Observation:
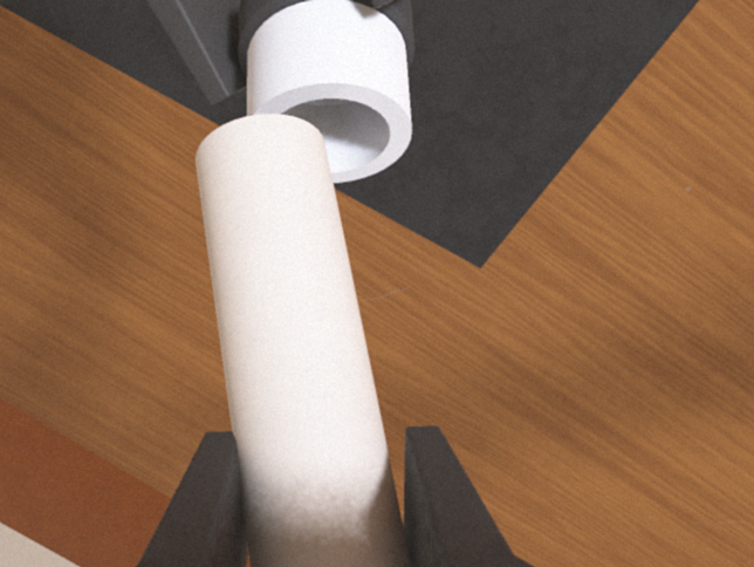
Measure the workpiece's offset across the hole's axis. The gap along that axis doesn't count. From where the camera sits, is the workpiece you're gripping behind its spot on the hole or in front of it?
In front
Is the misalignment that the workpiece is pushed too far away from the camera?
No
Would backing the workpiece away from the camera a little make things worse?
No
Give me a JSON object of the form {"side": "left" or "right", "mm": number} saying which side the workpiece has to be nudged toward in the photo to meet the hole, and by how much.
{"side": "right", "mm": 10.3}
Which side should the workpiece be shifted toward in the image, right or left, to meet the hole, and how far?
Right, 10.3 mm
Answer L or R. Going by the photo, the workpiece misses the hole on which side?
L
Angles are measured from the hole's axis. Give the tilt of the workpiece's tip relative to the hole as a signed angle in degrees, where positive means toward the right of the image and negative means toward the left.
-8°
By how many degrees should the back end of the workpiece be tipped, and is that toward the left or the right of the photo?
8°, toward the left.
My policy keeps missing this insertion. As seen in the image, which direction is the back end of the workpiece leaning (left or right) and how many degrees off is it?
Right, 8 degrees
